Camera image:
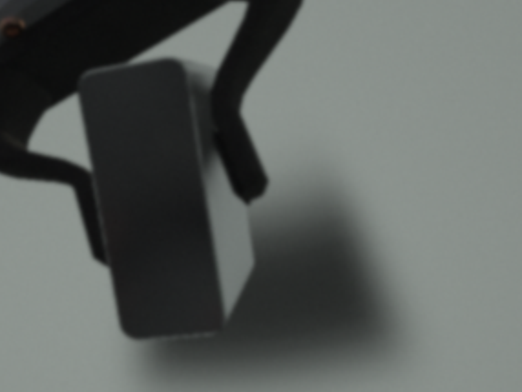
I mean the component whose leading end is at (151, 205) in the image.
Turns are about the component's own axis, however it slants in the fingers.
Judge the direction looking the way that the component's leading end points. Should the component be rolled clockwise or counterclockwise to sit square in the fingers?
Clockwise
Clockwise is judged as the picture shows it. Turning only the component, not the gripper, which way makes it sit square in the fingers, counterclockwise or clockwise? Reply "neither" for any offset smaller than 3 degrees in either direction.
Counterclockwise
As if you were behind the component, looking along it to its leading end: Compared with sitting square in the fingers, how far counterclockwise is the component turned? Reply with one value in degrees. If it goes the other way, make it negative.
+19
